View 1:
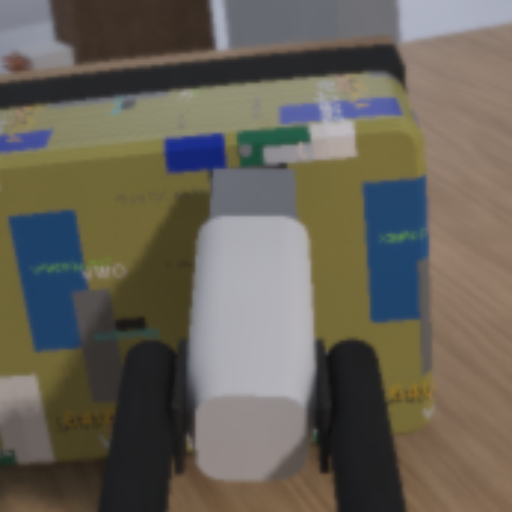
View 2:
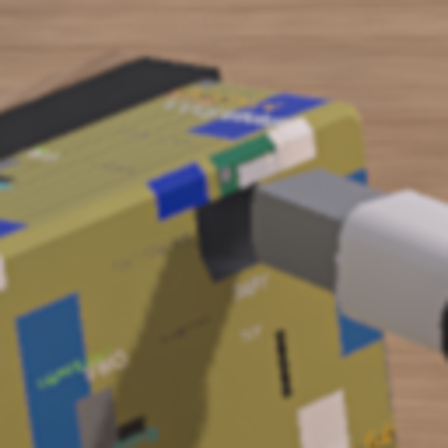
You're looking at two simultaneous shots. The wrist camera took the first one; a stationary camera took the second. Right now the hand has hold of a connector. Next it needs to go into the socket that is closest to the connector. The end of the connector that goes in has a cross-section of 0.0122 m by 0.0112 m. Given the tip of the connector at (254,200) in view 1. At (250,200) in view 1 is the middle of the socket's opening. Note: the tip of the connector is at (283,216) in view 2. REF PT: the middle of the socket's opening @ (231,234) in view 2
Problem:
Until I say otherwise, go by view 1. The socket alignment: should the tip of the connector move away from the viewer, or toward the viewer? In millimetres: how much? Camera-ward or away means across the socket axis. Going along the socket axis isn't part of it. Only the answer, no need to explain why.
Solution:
Away, 4 mm
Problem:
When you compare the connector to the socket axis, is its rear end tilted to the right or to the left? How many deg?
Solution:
Left, 1°
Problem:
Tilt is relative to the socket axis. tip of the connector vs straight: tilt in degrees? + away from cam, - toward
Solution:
-8°
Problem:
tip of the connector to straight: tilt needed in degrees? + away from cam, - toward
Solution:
+8°
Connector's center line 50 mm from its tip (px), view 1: (251,415)
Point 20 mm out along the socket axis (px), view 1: (251,251)
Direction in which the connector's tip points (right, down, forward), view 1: [0.02, -0.57, 0.82]
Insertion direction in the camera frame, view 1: [0.01, -0.45, 0.89]
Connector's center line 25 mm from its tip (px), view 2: (421,270)
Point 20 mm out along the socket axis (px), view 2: (339,256)
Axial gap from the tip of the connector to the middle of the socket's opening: 9 mm
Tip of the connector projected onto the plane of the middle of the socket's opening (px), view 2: (232,206)
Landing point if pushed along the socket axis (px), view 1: (253,178)
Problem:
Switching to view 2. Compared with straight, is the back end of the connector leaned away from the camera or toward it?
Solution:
Away from the camera
